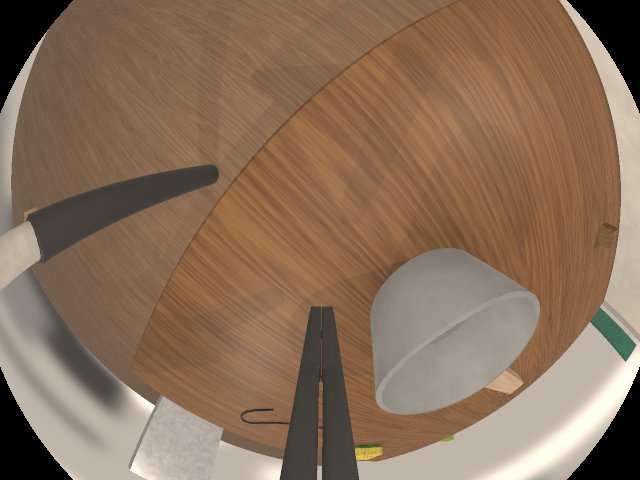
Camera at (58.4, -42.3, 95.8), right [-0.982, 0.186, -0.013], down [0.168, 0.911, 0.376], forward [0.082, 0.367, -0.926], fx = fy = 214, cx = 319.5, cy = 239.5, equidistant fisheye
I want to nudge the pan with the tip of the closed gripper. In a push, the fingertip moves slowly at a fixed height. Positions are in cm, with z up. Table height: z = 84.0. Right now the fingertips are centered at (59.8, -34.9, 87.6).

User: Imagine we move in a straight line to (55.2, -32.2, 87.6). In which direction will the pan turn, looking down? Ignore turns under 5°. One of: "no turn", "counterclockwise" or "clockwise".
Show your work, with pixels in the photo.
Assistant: The push goes from (321, 315) to (406, 334).
In the photo, it goes mostly right.
The center of mass is at (451, 333). Projected to the push's height, it's at (456, 341).
The push's line passes through the center of mass.
Pushing right, through the center of mass, slides it with almost no turn.
Answer: no turn

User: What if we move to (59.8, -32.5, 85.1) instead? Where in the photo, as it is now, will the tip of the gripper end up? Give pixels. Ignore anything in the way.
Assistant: (328, 317)

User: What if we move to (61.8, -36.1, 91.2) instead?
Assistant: (260, 362)
